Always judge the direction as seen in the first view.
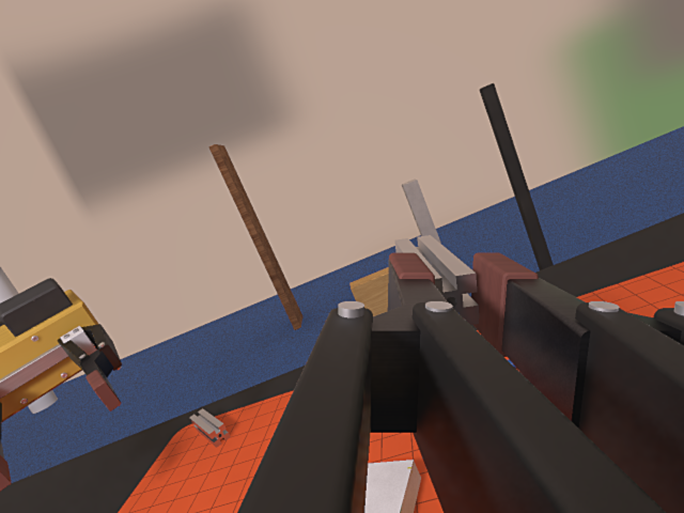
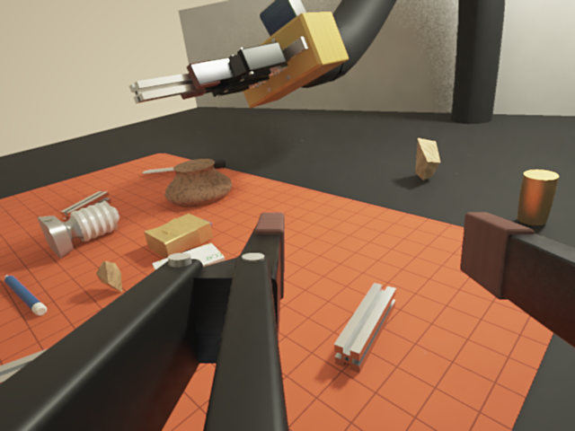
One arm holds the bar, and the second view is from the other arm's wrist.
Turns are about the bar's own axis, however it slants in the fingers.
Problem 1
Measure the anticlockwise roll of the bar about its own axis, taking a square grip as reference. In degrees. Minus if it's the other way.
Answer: +8.2
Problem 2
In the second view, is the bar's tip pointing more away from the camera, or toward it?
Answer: Toward
